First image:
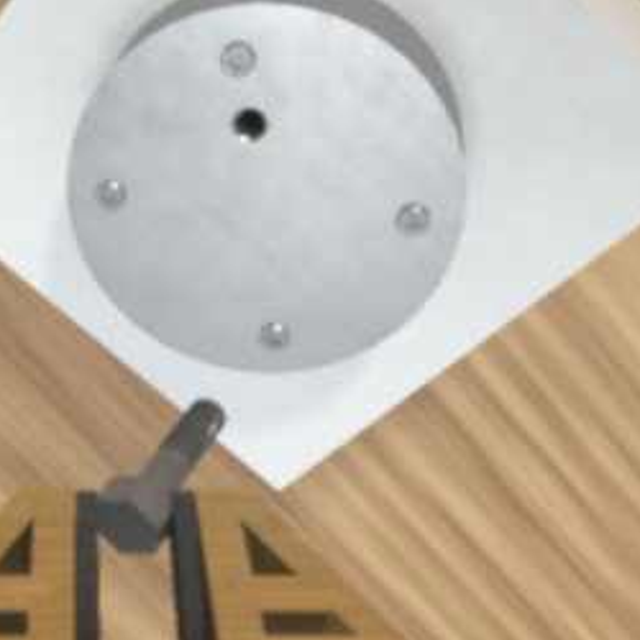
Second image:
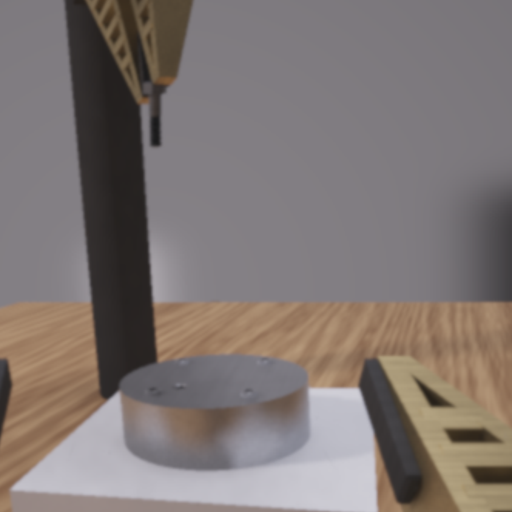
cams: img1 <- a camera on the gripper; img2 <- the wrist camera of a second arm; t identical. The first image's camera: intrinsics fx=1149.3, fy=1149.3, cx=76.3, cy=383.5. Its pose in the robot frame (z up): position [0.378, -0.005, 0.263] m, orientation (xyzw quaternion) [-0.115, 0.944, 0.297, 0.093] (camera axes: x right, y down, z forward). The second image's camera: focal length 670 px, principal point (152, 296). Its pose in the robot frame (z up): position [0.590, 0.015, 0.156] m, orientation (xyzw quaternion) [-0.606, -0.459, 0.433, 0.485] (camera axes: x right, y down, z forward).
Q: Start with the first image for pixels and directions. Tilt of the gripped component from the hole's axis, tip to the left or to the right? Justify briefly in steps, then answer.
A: Tip at (208, 414)
10 mm back along its center line: (168, 468)
If it were straight, that would be at (192, 475)
The difference has a component of 24.6 px to the left
At about 10.94 px/mm, that's 24.6 / 10.94 = 2.2 mm
Its back end leans asin(2.2 / 10) = 13° that way, so its tip points to the right
Final answer: Right
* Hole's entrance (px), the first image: (249, 124)
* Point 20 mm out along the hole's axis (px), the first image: (232, 175)
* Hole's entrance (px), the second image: (179, 386)
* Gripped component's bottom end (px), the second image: (155, 146)
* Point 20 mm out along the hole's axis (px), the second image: (175, 327)
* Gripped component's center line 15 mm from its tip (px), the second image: (155, 97)
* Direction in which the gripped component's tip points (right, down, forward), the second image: [0.01, 0.93, 0.37]
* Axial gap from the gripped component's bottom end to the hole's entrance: 78.1 mm
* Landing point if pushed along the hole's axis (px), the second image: (173, 382)
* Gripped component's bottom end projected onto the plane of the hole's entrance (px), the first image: (285, 129)
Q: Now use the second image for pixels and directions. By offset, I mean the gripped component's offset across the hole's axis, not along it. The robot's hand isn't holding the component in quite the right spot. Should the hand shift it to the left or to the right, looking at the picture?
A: It should shift it to the right.
